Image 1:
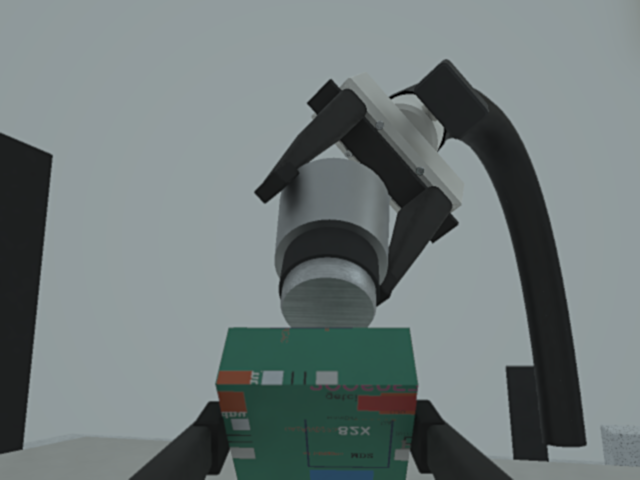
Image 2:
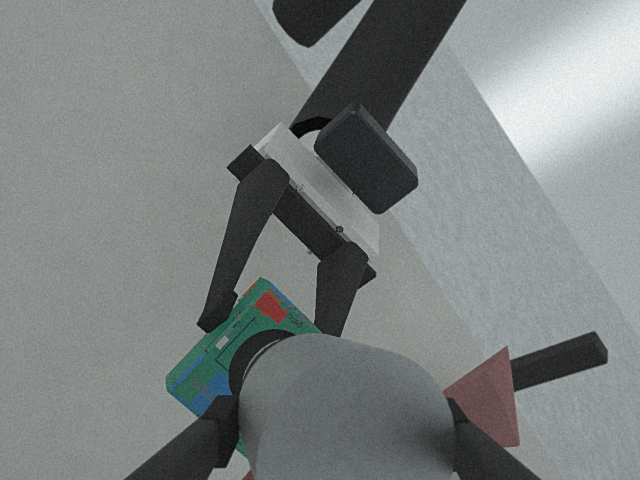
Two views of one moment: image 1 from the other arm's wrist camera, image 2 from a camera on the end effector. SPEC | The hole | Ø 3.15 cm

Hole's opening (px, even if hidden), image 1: (315, 383)
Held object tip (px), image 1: (327, 311)
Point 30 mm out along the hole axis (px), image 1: (319, 306)
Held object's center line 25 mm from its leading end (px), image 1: (331, 259)
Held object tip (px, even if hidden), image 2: (288, 385)
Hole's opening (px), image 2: (272, 372)
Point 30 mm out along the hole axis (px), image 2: (294, 399)
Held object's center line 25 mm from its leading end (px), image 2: (313, 409)
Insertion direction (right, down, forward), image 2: [-0.31, -0.02, 0.95]
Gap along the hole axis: 26.0 mm
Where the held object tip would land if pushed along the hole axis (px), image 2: (270, 364)
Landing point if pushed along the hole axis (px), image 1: (326, 379)
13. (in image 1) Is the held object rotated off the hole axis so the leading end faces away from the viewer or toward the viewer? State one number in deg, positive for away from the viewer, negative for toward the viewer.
+2
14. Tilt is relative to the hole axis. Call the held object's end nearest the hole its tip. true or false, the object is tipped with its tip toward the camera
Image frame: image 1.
false
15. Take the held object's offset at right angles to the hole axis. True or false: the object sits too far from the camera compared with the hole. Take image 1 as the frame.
False
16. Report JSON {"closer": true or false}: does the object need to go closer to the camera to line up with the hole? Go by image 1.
{"closer": false}
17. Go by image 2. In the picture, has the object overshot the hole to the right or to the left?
It has overshot to the left.
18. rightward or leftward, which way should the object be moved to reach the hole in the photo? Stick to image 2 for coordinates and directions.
rightward
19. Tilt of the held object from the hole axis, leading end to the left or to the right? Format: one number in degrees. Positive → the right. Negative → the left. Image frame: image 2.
0
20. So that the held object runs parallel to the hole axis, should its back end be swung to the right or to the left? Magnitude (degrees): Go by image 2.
0°
